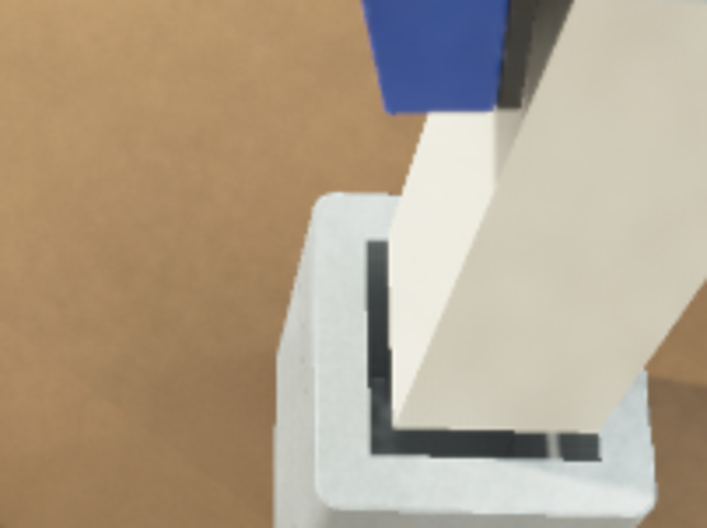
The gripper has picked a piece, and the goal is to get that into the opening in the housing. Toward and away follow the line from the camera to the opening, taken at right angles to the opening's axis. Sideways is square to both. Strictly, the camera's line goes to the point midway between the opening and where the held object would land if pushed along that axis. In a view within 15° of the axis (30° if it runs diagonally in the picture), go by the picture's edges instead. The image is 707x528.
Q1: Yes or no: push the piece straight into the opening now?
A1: Yes. It's lined up and straight, so guide it straight in.
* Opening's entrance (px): x=480, y=348
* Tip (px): x=490, y=333
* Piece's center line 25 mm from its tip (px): x=538, y=236
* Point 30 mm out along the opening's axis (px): x=536, y=232
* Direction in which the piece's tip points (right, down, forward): [-0.10, 0.49, 0.87]
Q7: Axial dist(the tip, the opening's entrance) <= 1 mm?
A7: No
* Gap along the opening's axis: 2.8 mm
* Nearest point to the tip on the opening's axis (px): x=485, y=338
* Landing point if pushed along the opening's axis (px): x=485, y=342
